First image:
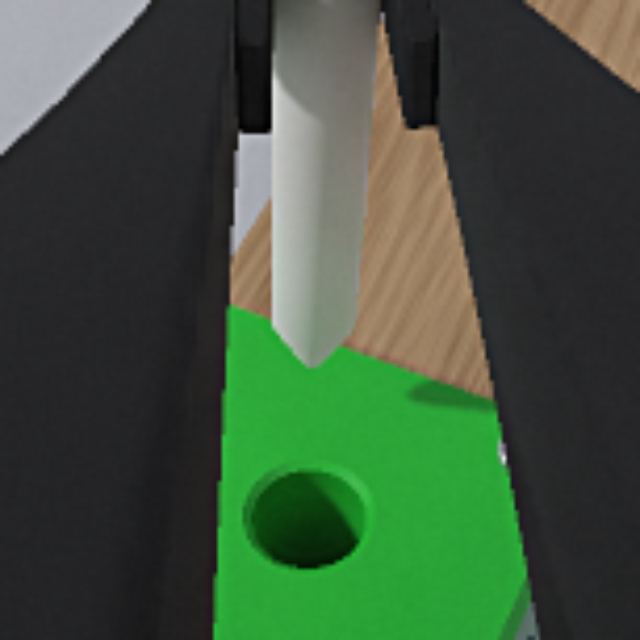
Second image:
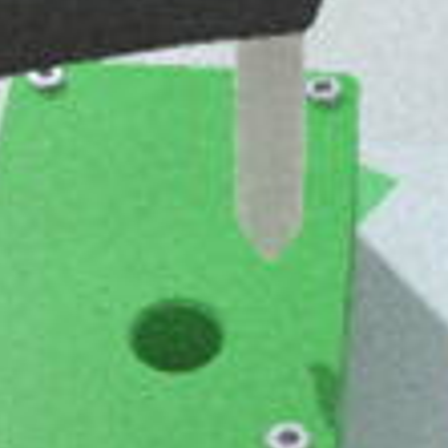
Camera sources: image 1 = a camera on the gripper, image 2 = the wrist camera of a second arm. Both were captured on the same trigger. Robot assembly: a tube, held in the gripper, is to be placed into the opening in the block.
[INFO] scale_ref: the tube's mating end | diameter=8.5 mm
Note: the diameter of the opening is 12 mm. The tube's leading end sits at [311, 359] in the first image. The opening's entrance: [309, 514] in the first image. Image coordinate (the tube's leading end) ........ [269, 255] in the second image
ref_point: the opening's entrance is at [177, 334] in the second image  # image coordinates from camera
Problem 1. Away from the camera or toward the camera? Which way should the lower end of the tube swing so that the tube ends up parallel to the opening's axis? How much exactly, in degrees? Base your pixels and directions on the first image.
0.1° toward

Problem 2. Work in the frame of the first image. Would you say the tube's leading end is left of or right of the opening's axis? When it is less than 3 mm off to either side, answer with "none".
none

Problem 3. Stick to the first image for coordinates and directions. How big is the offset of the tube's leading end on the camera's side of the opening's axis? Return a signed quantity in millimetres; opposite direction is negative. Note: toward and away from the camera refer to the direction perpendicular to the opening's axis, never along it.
-13.0

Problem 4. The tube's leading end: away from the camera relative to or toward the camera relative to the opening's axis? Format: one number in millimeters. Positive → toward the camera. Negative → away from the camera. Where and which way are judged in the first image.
-13.0

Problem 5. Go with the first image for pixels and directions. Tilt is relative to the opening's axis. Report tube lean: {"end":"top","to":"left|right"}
{"end":"top","to":"right"}

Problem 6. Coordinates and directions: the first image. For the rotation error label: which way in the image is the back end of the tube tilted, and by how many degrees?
Right, 2.1°
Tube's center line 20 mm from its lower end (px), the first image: [317, 235]
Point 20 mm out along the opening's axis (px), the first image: [306, 412]
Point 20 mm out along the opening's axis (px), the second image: [172, 224]
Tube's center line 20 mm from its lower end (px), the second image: [269, 144]
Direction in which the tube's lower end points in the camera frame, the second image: [0.03, 0.78, 0.63]
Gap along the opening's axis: 10.3 mm
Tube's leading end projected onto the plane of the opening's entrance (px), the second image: [270, 311]
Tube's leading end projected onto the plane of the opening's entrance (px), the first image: [312, 412]

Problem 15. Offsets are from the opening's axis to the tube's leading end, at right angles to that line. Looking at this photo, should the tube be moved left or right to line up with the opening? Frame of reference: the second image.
It should be moved left.

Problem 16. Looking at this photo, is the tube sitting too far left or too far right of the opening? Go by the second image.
It's sitting too far right.

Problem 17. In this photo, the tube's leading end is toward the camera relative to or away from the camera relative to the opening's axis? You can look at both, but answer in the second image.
Away

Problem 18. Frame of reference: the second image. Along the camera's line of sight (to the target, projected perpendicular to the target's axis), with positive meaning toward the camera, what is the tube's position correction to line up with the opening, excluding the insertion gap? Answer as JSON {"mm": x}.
{"mm": 3.8}
